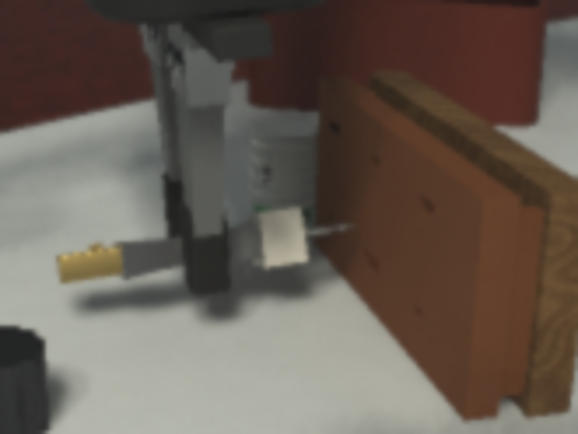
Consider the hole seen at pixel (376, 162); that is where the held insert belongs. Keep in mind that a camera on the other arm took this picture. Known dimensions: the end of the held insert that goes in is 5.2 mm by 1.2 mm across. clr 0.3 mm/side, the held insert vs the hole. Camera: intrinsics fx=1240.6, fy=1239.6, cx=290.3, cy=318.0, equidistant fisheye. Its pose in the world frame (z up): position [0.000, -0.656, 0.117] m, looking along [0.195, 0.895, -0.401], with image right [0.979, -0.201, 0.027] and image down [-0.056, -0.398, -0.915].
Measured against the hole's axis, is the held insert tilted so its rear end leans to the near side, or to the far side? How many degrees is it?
Far side, 1 degree
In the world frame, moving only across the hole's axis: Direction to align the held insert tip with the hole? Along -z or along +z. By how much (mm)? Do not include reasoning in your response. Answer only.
+z, 17 mm
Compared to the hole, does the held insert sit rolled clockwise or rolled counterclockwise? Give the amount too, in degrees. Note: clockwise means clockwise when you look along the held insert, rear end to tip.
Unclear from this view: probably between 14 degrees clockwise and 60 degrees counterclockwise. I'd look again from closer, or from another side.
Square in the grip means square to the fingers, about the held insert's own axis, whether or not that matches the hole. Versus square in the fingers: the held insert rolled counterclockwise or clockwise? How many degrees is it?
Can't tell exactly from this view: probably between 39 degrees clockwise and 35 degrees counterclockwise. I'd look again from closer, or from another side.
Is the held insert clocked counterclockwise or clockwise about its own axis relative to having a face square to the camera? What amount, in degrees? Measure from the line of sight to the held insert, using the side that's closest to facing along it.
Can't tell exactly from this view: somewhere between 25 degrees clockwise and 50 degrees counterclockwise. A closer look or another angle would help.
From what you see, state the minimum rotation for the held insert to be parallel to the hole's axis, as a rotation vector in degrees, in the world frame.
[0, 4, 0]
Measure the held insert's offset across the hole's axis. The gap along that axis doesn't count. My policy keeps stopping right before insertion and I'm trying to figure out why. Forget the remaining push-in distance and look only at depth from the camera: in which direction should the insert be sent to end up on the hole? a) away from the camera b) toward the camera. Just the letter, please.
b
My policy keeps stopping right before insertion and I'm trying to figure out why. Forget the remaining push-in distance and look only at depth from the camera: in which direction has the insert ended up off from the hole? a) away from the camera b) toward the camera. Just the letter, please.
a
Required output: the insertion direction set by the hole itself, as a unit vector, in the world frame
[1.00, 0.07, 0.00]
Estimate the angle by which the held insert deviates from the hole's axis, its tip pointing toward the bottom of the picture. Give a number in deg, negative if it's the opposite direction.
-4
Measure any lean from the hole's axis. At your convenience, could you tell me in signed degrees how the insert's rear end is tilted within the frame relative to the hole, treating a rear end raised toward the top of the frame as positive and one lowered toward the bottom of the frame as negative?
-4°
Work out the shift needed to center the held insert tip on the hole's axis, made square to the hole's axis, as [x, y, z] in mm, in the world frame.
[0.4, -5.1, 17.1]
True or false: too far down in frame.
True
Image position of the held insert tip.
[352, 226]
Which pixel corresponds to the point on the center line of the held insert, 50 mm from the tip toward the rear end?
[144, 256]
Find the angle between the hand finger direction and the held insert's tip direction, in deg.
90 degrees
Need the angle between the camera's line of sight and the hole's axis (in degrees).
70 degrees
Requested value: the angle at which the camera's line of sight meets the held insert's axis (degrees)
73 degrees
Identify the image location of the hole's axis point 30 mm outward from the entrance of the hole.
[249, 169]
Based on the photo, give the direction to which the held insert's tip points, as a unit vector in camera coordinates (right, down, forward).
[0.96, -0.16, 0.23]
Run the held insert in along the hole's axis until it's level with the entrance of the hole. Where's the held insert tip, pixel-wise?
[365, 225]
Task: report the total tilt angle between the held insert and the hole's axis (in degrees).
4 degrees
